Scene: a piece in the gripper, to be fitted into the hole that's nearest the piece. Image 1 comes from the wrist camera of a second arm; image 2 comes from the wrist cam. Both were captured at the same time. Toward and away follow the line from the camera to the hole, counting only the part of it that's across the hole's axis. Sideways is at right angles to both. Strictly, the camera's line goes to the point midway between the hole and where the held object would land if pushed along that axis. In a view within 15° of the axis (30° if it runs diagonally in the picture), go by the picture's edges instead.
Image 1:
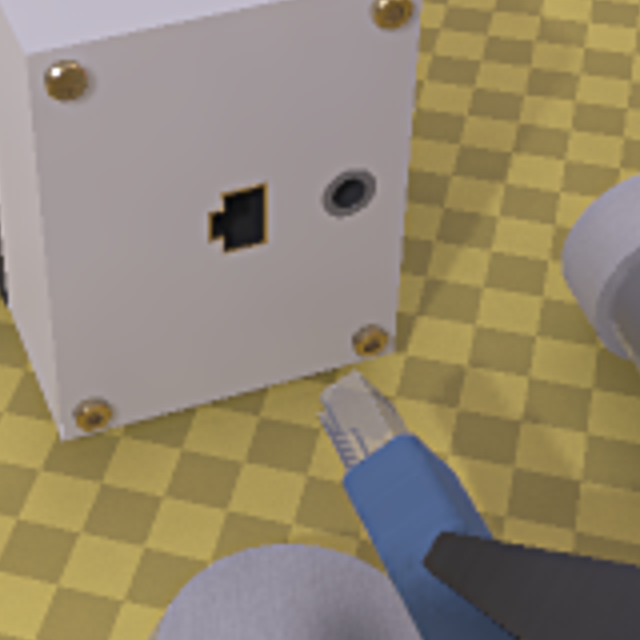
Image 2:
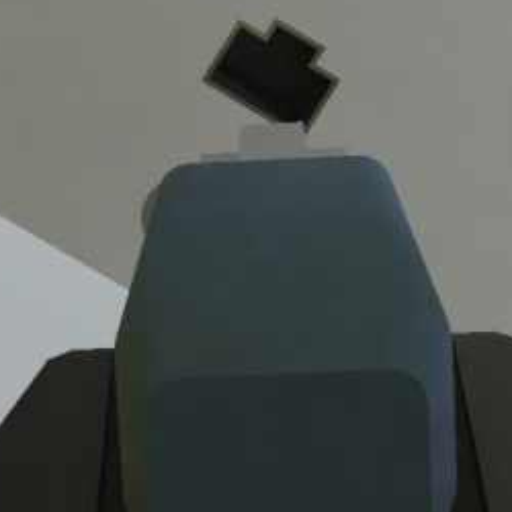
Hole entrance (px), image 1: [244, 218]
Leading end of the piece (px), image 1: [356, 399]
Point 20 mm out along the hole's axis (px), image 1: [291, 295]
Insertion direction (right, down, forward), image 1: [-0.31, -0.57, 0.77]
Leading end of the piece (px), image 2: [274, 189]
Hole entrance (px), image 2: [270, 80]
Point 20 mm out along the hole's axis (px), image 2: [271, 121]
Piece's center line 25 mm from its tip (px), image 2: [279, 284]
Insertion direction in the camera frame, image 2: [0.02, -0.17, 0.99]
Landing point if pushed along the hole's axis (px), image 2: [272, 80]
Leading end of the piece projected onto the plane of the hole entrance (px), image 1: [244, 218]

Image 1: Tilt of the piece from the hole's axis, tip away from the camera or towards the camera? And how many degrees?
0°

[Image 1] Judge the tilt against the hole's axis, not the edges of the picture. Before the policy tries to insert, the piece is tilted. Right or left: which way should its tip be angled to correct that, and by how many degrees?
Left, 2 degrees

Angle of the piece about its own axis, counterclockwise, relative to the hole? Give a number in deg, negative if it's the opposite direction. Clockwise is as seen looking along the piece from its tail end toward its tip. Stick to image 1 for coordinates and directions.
34

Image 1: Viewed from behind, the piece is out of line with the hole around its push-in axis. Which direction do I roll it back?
Clockwise

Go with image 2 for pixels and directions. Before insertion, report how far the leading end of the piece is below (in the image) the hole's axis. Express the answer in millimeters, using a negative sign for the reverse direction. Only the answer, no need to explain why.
0.0
